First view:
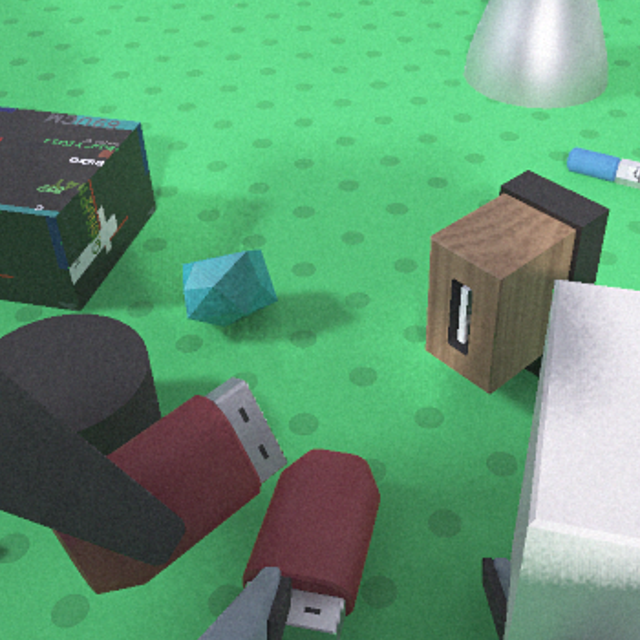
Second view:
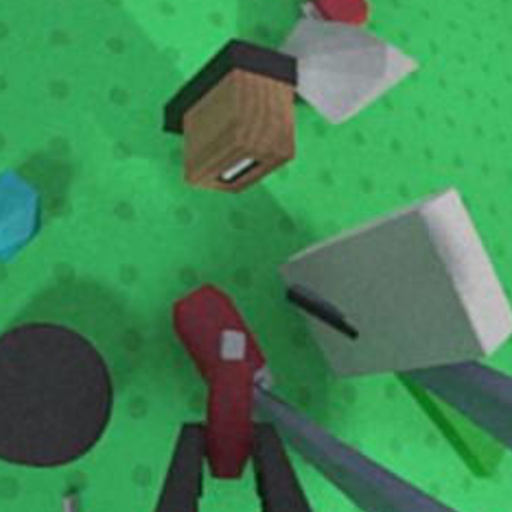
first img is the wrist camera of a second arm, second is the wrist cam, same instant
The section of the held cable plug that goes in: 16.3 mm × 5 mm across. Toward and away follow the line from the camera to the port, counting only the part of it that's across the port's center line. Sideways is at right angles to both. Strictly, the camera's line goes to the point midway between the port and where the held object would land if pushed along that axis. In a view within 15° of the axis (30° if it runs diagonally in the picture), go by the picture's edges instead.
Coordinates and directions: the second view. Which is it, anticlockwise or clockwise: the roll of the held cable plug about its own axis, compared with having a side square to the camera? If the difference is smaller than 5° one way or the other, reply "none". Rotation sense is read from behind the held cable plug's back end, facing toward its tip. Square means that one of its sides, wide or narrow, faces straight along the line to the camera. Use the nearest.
none
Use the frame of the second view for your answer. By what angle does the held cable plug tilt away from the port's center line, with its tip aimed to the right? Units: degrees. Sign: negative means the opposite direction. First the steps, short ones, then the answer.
Tip at [232, 335]
30 mm back along its center line: [226, 461]
If it were straight, that would be at [232, 461]
The difference has a component of 5.8 px to the left
At about 4.24 px/mm, that's 5.8 / 4.24 = 1.4 mm
Its back end leans asin(1.4 / 30) = 3° that way, so its tip points to the right
Final answer: +3
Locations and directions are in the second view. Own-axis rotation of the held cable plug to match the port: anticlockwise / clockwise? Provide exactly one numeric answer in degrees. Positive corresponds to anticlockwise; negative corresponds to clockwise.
-28
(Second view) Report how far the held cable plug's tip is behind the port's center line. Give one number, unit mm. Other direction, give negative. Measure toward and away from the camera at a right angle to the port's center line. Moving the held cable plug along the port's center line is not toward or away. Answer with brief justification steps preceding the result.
The second view: tip at [232, 335], port at [237, 171]
The first view: tip at [260, 419], port at [459, 317]
Let g be the gap along the axis, d the offset away from the second view's camera, and s the offset to the right in the second view
s ≈ -1.8 mm
In the second view it looks 38.7 mm out along the axis: 0.92 g + 0.4 d = 38.7
In the first view it looks -4.3 mm across the axis (down is positive): 0.92 d + 0.4 s = -4.3
Solving: g = 43.8 mm, d = -3.9 mm
Final answer: -3.9
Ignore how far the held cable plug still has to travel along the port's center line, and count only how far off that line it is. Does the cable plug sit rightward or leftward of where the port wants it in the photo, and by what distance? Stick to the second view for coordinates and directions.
Leftward, 1.8 mm
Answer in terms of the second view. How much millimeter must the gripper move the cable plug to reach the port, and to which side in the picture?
1.8 mm to the right
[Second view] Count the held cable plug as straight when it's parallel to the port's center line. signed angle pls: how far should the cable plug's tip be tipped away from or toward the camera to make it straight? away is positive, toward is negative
+5°
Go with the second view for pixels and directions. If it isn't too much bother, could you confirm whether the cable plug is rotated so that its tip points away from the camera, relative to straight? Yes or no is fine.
No
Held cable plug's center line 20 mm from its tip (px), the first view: [155, 498]
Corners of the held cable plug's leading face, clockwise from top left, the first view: [231, 375], [246, 379], [289, 463], [274, 457]
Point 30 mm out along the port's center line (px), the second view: [239, 282]
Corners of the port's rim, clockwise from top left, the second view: [213, 180], [245, 158], [263, 162], [230, 184]
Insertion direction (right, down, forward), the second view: [0.00, -0.99, 0.12]
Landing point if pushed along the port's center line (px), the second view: [230, 165]
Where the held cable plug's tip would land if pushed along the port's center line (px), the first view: [446, 299]
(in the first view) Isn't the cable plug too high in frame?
Yes
